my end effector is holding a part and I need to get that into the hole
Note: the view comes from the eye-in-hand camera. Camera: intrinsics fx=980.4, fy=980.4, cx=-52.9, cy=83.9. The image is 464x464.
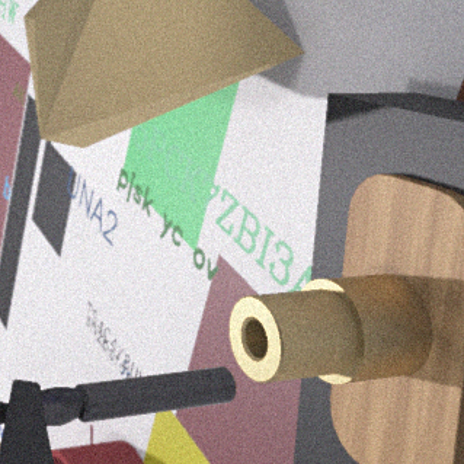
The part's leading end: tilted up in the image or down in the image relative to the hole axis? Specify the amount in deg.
0 degrees
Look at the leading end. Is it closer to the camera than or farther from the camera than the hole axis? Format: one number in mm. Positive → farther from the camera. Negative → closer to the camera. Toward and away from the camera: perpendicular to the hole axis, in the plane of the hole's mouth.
-10.6
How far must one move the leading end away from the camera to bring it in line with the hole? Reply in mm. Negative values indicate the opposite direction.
10.6
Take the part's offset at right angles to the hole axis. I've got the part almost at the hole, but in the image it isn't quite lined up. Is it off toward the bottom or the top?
bottom
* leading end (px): (228, 384)
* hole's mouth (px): (254, 338)
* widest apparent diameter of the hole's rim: 40 px
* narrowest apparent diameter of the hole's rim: 23 px
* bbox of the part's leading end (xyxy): [219, 369, 236, 398]
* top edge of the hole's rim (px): (250, 319)
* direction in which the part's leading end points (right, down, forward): [0.94, -0.01, 0.33]
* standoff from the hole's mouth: 15.1 mm
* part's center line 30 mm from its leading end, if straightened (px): (84, 401)
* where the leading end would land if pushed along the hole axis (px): (294, 375)
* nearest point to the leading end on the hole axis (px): (190, 345)
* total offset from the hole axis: 13.1 mm
